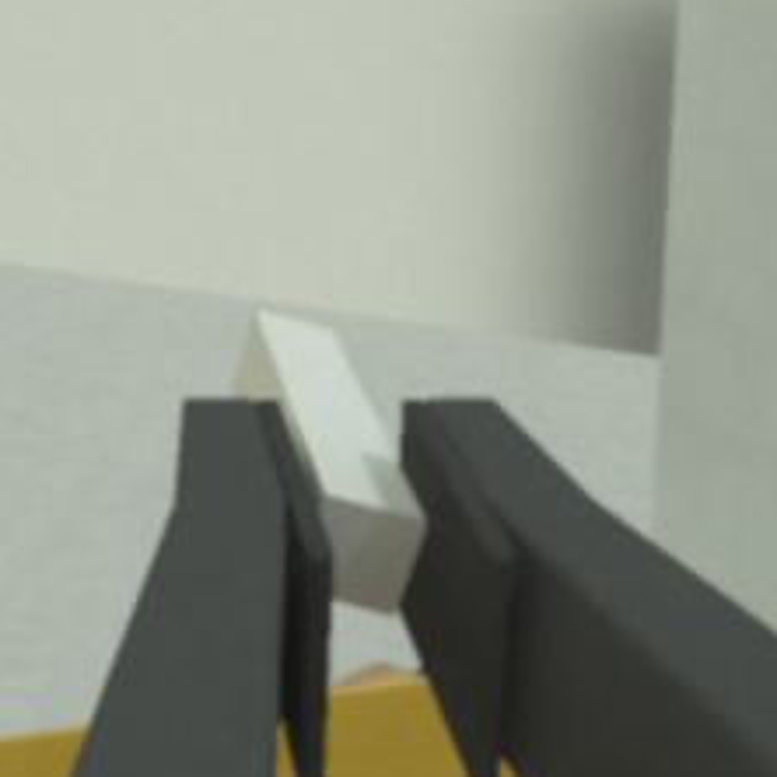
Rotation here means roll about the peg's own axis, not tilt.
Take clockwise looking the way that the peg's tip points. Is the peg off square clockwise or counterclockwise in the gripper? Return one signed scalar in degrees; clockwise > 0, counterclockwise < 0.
16
